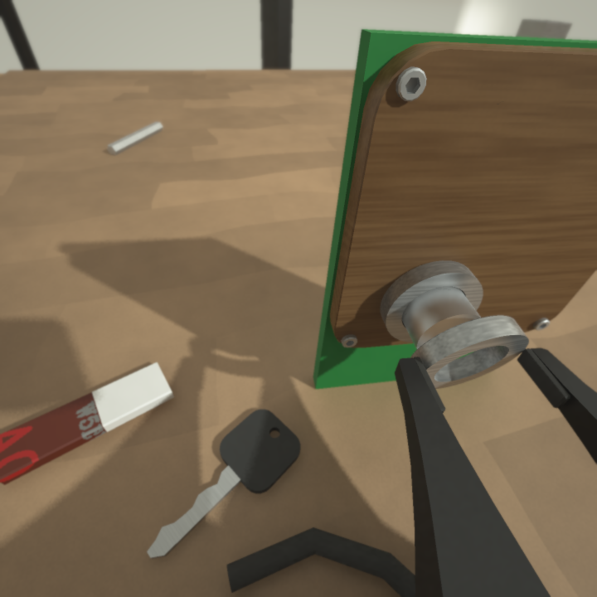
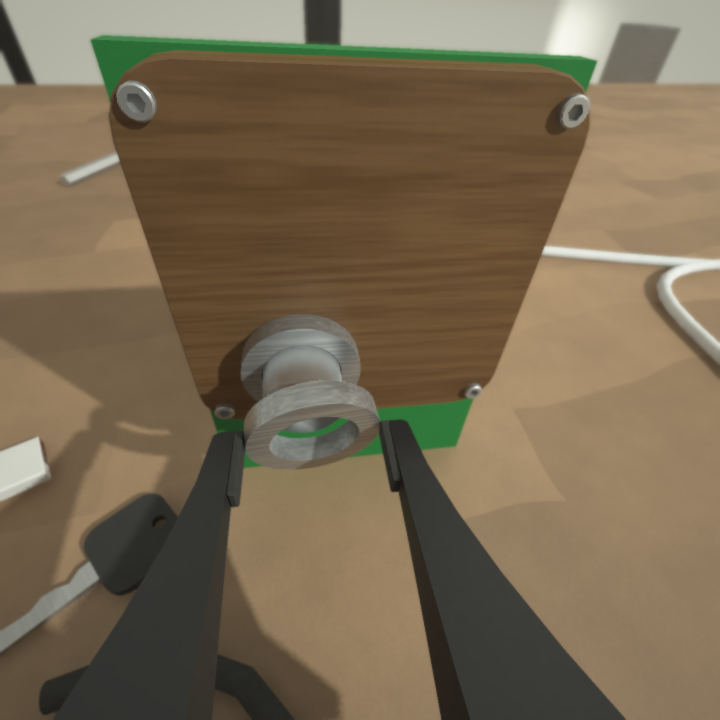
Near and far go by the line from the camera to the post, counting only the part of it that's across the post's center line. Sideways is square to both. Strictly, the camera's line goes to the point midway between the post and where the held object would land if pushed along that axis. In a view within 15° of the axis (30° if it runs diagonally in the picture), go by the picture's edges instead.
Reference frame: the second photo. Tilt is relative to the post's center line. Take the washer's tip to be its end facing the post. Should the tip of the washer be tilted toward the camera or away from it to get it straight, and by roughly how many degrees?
Away from the camera, 9°
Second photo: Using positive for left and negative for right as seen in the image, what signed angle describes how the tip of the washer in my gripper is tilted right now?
5°
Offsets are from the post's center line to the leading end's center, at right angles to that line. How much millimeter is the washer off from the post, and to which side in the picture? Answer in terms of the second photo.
1.4 mm to the right
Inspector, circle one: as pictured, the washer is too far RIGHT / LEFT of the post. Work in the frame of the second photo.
Right
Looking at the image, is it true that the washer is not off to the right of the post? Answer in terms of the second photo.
No
